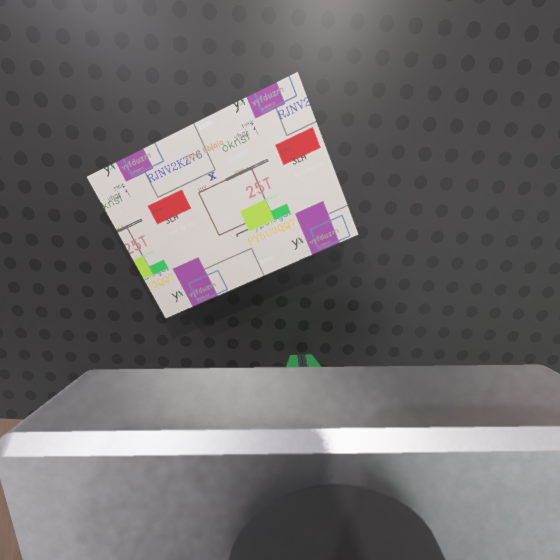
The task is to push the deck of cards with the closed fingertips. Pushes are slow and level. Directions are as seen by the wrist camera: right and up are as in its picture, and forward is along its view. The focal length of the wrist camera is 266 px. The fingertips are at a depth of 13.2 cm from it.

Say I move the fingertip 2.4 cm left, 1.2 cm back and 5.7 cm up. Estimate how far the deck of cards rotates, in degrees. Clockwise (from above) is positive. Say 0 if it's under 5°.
0

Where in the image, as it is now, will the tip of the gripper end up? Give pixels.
[249, 244]
